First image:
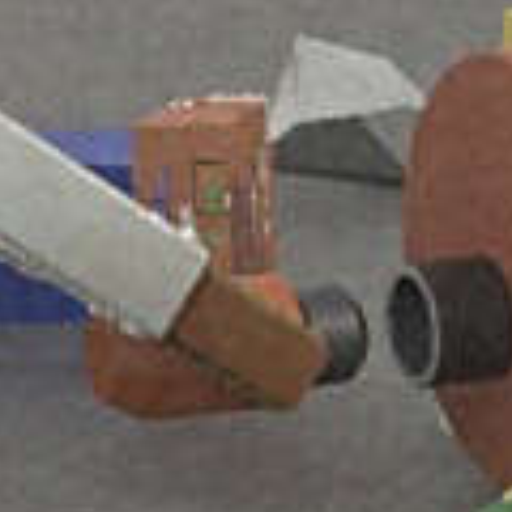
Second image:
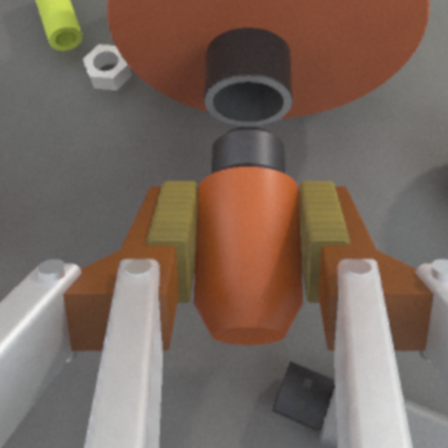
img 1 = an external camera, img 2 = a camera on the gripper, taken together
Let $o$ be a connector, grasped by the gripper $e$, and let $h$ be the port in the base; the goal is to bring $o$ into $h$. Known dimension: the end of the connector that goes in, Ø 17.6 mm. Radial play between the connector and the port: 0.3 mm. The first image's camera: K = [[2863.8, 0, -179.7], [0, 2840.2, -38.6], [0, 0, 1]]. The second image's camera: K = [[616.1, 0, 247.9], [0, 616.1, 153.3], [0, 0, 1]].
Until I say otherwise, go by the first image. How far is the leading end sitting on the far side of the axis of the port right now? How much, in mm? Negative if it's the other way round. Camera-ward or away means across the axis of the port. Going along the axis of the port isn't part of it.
0
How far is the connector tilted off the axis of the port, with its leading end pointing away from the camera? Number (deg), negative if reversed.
0
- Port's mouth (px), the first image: (411, 325)
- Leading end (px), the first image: (353, 332)
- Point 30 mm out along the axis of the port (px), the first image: (253, 342)
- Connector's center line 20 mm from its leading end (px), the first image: (248, 343)
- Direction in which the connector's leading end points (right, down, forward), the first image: [0.97, -0.07, 0.23]
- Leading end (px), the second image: (248, 139)
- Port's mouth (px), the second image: (248, 102)
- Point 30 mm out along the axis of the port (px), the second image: (248, 210)
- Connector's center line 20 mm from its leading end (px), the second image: (248, 214)
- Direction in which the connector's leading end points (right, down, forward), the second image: [0.00, -0.87, 0.50]
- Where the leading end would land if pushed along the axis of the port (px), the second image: (248, 102)
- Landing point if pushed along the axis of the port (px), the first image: (411, 325)
